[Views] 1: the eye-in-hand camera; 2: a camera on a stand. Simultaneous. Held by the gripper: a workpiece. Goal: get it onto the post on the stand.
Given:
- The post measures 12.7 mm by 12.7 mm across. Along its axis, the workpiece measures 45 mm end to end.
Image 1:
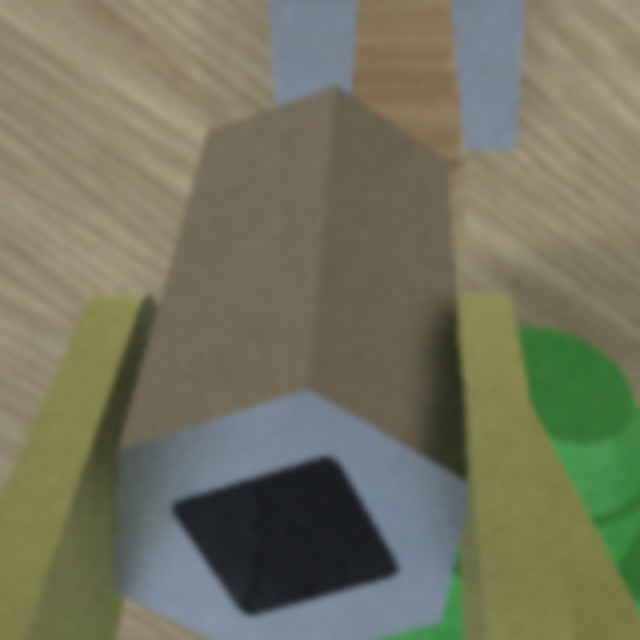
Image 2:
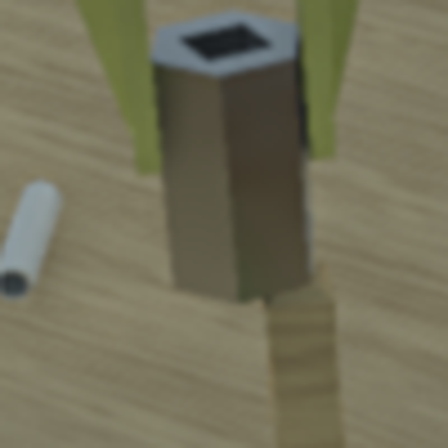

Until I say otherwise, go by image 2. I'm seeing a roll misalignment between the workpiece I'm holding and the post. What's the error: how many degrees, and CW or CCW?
22° CCW
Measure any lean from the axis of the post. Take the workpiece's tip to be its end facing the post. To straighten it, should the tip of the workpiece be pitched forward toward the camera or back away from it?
The tip should be pitched back away from the camera.
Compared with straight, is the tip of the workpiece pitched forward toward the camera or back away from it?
The tip is pitched forward toward the camera.
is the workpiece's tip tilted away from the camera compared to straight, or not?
no
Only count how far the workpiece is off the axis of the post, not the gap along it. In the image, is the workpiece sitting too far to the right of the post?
No
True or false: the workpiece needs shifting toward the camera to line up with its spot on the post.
True
